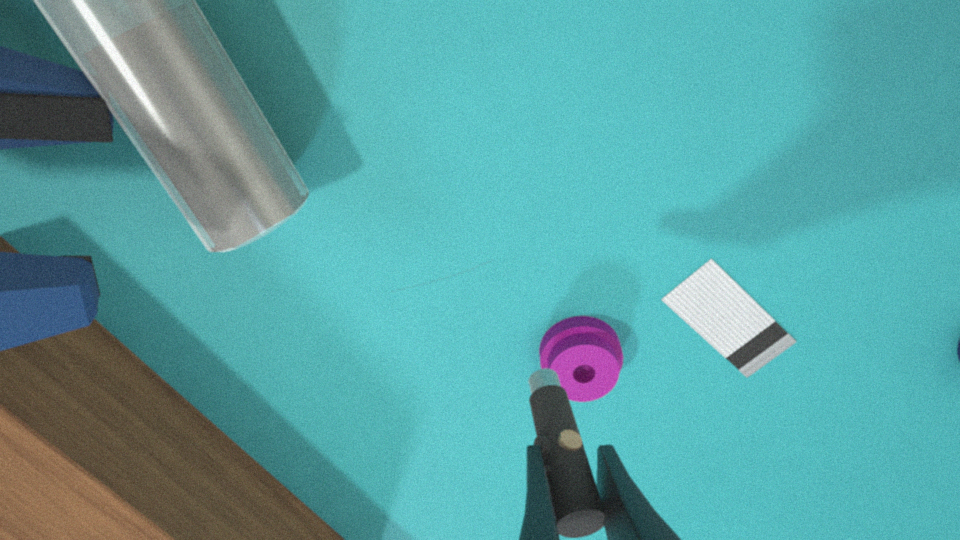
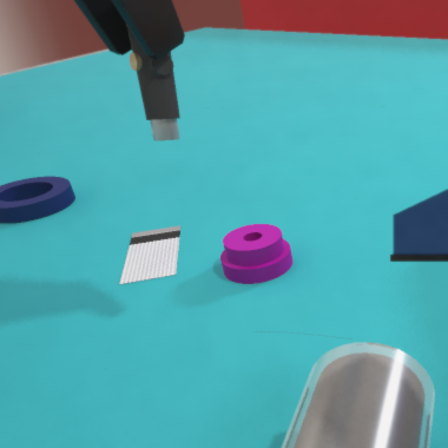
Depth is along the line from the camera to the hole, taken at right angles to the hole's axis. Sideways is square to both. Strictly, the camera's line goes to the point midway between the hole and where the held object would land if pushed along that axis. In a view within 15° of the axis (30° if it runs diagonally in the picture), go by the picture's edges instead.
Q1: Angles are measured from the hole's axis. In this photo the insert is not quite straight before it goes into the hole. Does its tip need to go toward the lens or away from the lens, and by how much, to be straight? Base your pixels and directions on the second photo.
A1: Away from the lens, 14.4°

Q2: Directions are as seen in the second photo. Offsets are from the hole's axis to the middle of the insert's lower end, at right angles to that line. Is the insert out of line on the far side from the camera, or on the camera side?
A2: On the camera side, 32.6 mm.

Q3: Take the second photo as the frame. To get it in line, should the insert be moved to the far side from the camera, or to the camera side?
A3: To the far side from the camera, 32.6 mm.

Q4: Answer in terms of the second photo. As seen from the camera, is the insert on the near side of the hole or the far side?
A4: near

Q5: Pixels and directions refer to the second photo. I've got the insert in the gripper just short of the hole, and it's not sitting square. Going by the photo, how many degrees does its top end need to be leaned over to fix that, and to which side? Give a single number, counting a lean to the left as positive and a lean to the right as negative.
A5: 4.4°

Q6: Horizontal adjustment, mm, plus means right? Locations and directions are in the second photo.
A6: 16.0 mm

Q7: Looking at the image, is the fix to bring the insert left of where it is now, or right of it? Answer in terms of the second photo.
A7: The fix is to bring it right.

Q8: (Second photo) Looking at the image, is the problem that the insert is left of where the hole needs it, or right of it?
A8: It's left of it.
